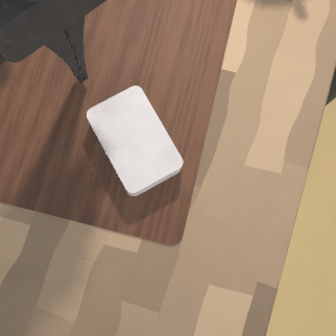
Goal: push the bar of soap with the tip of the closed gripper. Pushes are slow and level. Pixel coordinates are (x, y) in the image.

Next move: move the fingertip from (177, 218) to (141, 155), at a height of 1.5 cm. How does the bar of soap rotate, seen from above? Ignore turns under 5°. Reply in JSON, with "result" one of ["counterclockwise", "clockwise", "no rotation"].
{"result": "no rotation"}
